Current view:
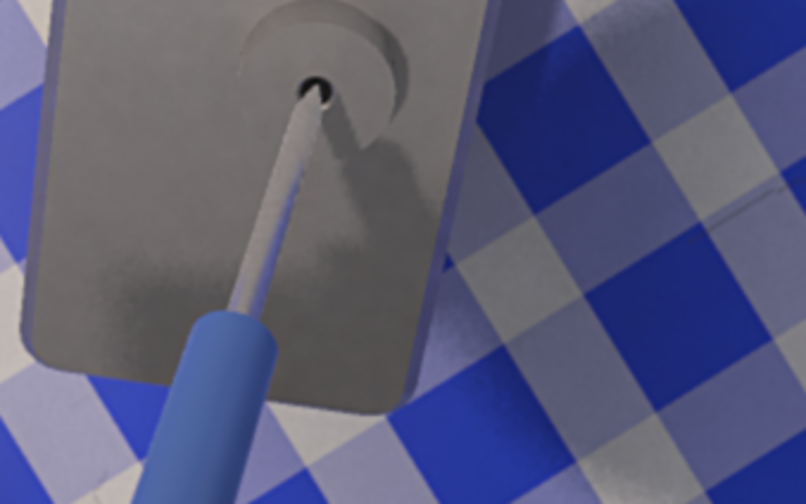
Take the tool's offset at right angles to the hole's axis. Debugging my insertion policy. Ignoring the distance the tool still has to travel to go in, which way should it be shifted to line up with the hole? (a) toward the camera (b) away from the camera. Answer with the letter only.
b
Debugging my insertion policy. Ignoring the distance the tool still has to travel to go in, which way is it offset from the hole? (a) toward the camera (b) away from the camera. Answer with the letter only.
a
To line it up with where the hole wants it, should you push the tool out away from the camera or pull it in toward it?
Push out
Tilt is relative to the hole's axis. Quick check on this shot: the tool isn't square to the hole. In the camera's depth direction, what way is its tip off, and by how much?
Toward the camera, 8°
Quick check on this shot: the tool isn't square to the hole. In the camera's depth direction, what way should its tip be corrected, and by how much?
Away from the camera, 8°
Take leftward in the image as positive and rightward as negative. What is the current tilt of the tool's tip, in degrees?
-9°
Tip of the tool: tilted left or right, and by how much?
Right by 9°
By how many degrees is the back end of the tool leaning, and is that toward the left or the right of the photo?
9°, toward the left.
